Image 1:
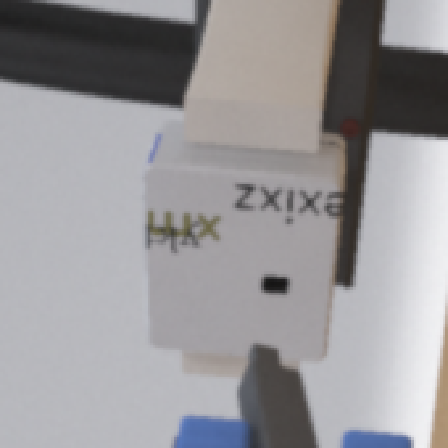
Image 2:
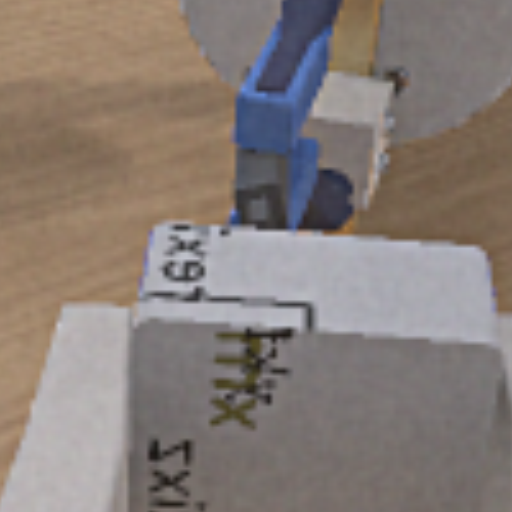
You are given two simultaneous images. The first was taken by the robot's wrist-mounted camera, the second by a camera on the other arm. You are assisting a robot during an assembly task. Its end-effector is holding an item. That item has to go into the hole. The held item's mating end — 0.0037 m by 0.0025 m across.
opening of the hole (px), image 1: [275, 284]
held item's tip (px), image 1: [263, 352]
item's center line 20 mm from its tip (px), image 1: [281, 447]
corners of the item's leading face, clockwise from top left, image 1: [253, 341], [279, 348], [272, 363], [246, 357]
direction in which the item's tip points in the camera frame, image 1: [-0.13, -0.65, 0.75]
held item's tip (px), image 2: [260, 233]
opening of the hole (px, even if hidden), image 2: [322, 397]
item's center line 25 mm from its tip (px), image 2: [262, 162]
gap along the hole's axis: 30.2 mm
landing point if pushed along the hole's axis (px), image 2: [248, 391]
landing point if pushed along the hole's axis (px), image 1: [278, 241]

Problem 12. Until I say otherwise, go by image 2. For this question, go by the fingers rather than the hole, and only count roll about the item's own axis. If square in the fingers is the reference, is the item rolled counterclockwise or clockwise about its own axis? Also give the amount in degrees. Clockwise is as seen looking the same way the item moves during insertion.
Can't tell exactly from this view: somewhere between 41° clockwise and 10° clockwise. A closer look or another angle would help.

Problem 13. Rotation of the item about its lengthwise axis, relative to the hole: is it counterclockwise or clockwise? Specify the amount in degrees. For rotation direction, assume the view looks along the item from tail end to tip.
Hard to tell from this view: somewhere between 38° clockwise and 7° clockwise. A closer look or another angle would help.

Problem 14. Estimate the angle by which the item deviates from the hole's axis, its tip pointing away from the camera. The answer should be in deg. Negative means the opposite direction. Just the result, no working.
-11

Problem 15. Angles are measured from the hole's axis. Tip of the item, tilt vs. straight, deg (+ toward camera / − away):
11°

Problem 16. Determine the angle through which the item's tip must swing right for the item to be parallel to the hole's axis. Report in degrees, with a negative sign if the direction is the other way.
-1

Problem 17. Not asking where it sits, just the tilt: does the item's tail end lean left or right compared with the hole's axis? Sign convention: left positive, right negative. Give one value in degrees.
1

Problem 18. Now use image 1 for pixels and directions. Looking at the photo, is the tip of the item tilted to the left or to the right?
To the left.

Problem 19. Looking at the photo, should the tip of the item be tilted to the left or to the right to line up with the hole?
To the right.
